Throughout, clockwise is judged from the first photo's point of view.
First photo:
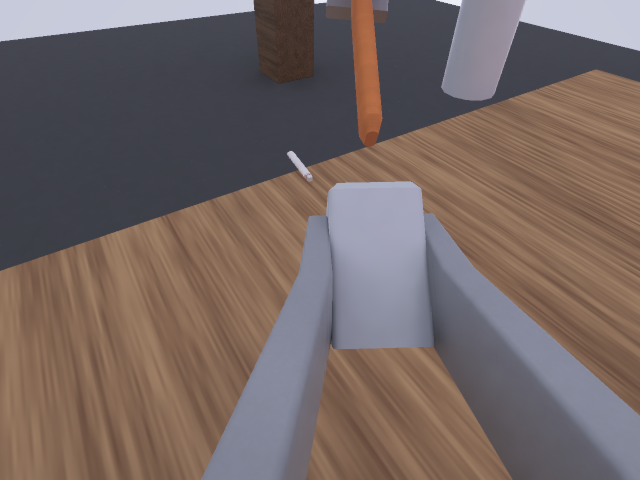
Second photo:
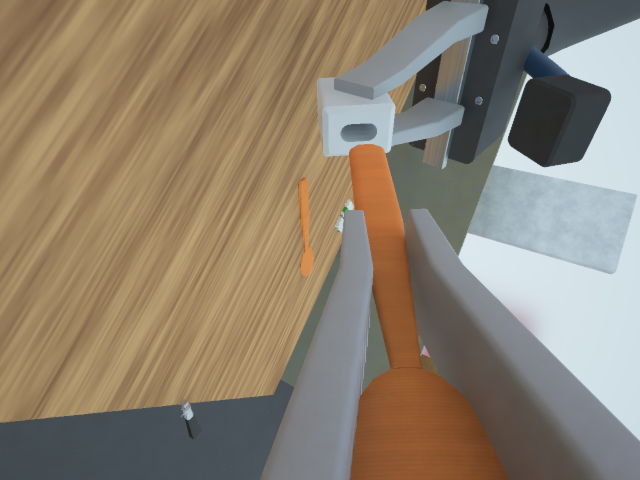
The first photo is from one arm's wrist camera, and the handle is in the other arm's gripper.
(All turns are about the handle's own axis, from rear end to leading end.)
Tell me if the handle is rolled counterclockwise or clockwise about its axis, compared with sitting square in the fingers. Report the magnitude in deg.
0.0°
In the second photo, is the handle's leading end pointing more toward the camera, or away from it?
Away
